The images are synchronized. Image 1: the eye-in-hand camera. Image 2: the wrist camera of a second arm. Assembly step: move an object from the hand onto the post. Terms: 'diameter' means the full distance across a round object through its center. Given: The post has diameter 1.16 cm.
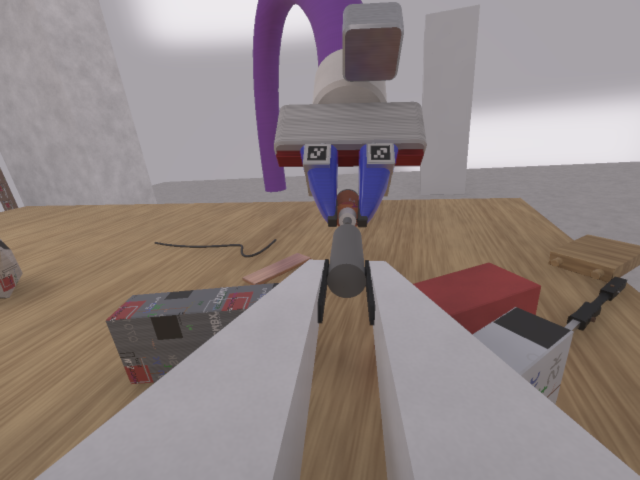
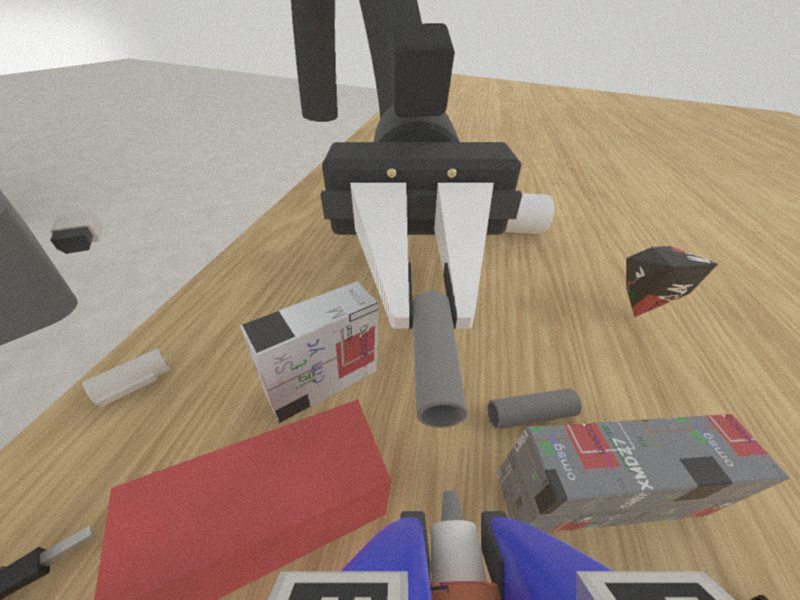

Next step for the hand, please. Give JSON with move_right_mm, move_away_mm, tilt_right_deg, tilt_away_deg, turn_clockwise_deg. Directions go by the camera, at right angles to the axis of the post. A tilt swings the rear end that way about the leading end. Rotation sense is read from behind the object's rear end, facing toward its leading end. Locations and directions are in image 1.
{"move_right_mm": 0.0, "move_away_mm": 0.0, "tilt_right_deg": 0, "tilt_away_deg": 0, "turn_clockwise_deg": 0}
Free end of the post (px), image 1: (347, 224)
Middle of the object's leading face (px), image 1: (347, 237)
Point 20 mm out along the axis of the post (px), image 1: (347, 236)
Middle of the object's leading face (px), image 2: (441, 415)
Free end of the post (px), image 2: (449, 492)
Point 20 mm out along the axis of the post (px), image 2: (442, 417)
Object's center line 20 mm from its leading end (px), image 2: (436, 361)
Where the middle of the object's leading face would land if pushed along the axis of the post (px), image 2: (449, 492)
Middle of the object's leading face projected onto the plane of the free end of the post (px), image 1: (347, 224)
